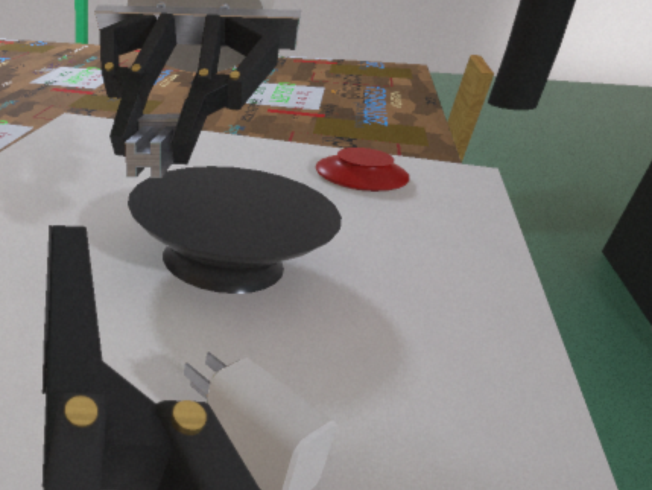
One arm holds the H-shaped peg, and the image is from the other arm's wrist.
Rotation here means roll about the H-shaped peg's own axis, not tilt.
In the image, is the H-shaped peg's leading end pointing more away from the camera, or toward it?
Toward
